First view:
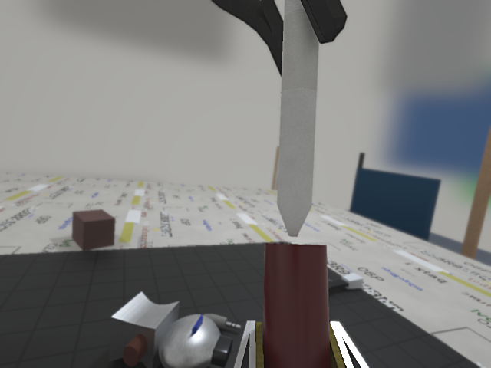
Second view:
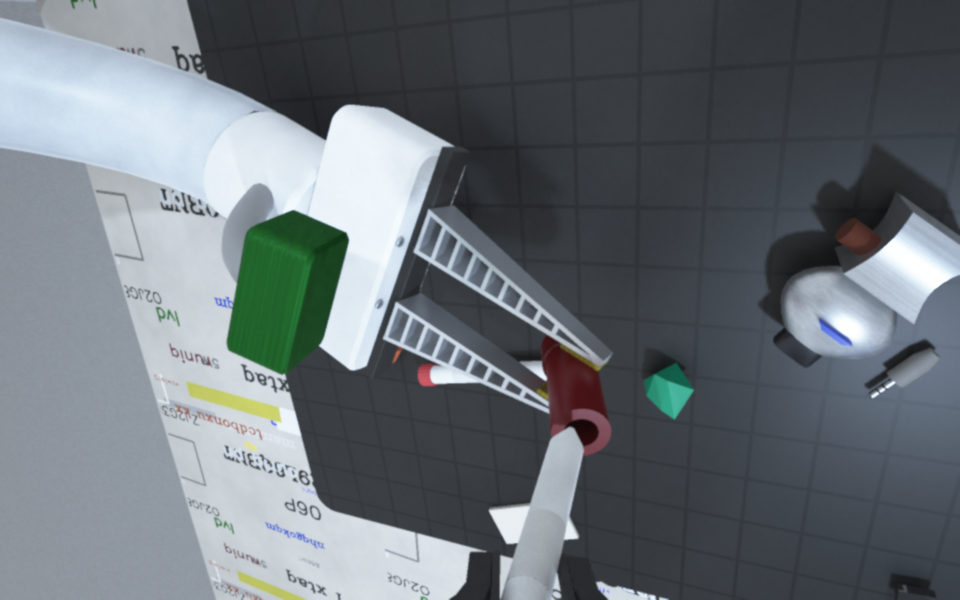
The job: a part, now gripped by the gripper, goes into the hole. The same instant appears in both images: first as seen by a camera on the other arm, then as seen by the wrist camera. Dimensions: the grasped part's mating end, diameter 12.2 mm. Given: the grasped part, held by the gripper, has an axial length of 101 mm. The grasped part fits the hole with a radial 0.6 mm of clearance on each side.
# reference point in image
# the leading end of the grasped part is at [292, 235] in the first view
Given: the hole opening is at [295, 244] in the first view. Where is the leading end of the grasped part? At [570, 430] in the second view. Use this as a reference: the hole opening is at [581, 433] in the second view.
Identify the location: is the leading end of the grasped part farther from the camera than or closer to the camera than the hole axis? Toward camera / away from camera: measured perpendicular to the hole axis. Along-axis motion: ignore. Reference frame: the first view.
closer

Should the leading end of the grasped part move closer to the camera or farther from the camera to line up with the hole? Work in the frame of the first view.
farther

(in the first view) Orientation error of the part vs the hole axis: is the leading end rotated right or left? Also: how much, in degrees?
left, 3 degrees

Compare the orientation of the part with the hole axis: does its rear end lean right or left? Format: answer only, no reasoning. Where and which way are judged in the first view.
right

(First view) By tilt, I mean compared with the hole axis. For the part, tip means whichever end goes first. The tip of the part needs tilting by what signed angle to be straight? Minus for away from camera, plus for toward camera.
+14°

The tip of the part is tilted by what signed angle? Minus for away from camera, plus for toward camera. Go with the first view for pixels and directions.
-14°

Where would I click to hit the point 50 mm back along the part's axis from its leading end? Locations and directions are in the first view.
[298, 93]

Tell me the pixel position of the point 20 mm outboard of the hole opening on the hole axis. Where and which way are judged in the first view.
[294, 191]

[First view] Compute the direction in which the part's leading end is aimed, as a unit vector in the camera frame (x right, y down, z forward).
[-0.03, 1.00, 0.04]

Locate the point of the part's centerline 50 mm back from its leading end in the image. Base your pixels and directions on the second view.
[545, 525]

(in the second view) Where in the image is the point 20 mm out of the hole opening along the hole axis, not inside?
[586, 470]

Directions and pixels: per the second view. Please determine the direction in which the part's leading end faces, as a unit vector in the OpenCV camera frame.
[0.28, -0.37, 0.88]

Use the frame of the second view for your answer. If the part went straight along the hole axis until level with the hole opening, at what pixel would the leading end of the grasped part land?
[570, 425]

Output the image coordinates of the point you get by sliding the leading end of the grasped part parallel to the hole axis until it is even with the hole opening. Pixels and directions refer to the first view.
[292, 244]
